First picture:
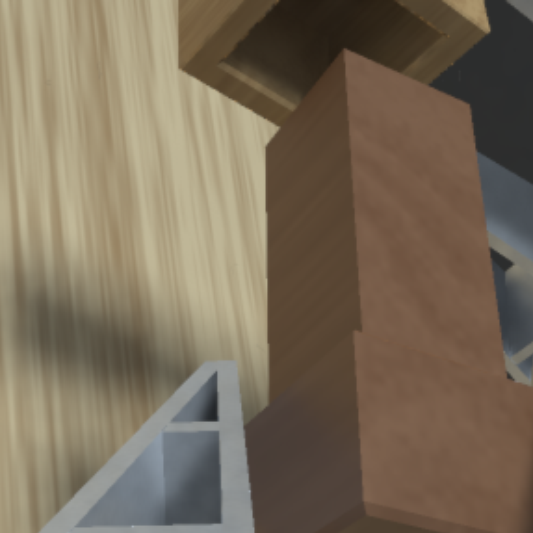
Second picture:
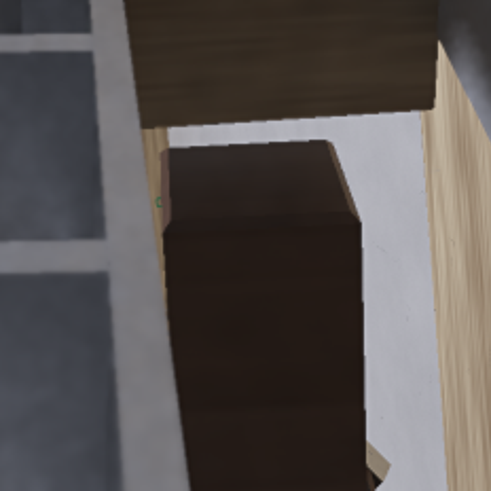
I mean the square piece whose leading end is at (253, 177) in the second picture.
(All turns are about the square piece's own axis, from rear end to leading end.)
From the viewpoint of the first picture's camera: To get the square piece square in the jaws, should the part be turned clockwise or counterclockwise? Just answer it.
counterclockwise
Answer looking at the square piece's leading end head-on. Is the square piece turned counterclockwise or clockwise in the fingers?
counterclockwise
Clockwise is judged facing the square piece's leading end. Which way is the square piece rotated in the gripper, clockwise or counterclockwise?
counterclockwise
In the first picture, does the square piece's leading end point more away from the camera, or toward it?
away
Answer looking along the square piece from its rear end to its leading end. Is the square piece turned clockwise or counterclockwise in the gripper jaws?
clockwise
